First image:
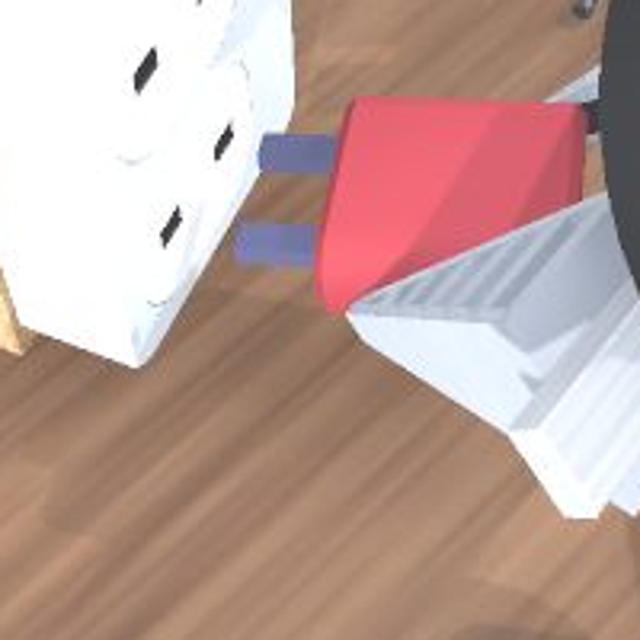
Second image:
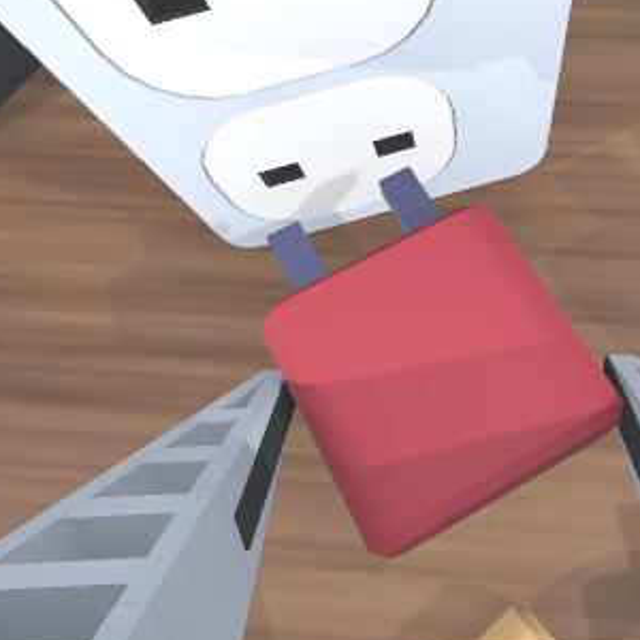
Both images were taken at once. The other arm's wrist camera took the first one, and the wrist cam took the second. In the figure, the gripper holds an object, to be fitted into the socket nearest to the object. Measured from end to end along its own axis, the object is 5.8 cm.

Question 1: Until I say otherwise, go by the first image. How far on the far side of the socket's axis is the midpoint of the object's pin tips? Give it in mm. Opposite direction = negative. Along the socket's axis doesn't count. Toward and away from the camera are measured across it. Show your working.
The first image: leading end at (248, 196), socket at (197, 184)
The second image: leading end at (340, 205), socket at (338, 159)
Let g be the gap along the axis, d the offset away from the first image's camera, and s the offset downward in the first image
s ≈ -0.8 mm
In the first image it looks 9.4 mm out along the axis: 0.94 g + 0.34 d = 9.4
In the second image it looks -1.8 mm across the axis (right is positive): 0.65 d - 0.76 s = -1.8
Solving: g = 11.3 mm, d = -3.7 mm
Answer: -3.7

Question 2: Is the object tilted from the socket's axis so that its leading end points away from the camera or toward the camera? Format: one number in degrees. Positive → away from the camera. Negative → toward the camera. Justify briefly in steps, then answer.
If it were straight, the object would be seen about 72° from end-on
It's seen about 76° from end-on
Its tail end leans 76 - 72 = 4° away from the camera, so its leading end points toward the camera
Answer: -4

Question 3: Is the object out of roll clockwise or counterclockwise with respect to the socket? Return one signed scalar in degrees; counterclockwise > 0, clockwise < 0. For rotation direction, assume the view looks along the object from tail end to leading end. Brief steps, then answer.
Across its leading end, its midline runs from (232, 255) to (264, 140)
Matched to the socket, that would run from (233, 257) to (263, 138)
So it's rolled about 2° clockwise
Answer: -2

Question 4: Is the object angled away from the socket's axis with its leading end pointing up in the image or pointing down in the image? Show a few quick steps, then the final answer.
Leading end at (248, 196)
50 mm back along its center line: (531, 210)
If it were straight, that would be at (514, 283)
The difference has a component of 74.7 px up in the image
At about 5.88 px/mm, that's 74.7 / 5.88 = 12.7 mm
Its tail end leans asin(12.7 / 50) = 15° that way, so its leading end points down in the image
Answer: Down
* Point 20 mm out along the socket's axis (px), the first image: (296, 216)
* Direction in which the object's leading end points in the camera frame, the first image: [-0.97, -0.07, 0.25]
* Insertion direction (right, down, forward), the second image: [-0.28, -0.94, 0.21]
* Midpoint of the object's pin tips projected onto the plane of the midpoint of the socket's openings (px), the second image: (326, 151)
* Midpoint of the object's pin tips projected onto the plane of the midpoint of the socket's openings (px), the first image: (192, 177)
